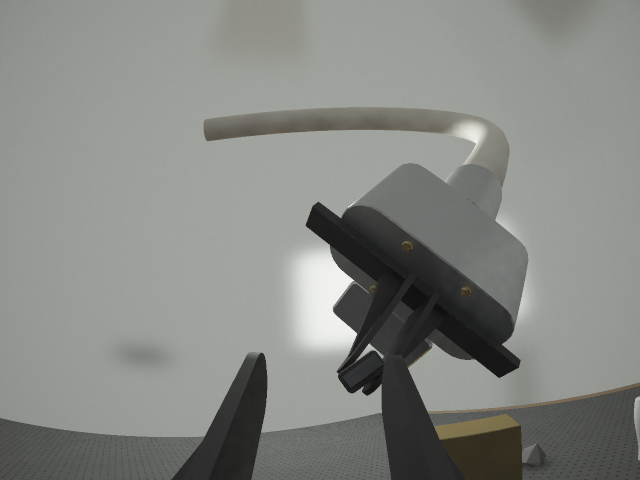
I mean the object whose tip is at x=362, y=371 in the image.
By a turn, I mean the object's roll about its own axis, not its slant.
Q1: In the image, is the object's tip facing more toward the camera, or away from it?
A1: Toward

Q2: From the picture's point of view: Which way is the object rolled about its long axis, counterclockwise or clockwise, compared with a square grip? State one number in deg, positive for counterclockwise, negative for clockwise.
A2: -15

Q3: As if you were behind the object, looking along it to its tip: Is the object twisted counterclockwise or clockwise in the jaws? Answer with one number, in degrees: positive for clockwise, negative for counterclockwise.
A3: -15
